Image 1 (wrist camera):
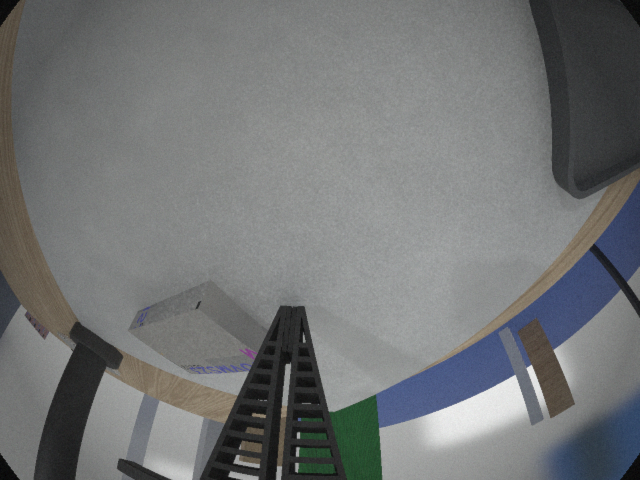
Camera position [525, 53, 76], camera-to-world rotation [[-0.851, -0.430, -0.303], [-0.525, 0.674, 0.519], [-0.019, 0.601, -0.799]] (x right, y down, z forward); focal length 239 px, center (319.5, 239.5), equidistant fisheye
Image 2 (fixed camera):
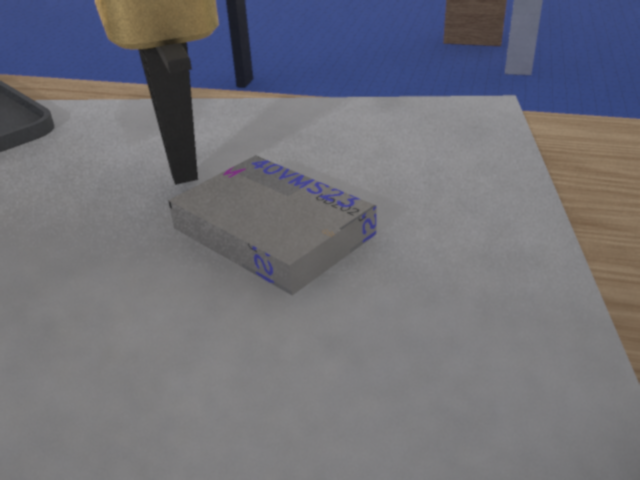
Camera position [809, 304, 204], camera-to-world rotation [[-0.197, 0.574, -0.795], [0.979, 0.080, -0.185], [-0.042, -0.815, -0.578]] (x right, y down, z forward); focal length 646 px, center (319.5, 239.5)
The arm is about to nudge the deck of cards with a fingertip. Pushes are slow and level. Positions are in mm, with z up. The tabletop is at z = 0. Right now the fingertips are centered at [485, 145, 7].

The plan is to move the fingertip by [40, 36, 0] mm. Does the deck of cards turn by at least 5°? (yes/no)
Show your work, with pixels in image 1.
The push goes from [293, 314] to [204, 316].
In image 1, it goes mostly left.
The center of mass is at [197, 339].
The push's line passes above the center of mass.
Pushing left, above the center of mass, turns it counterclockwise.
Answer: yes

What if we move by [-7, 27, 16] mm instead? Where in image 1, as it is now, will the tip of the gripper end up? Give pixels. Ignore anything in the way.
[280, 362]
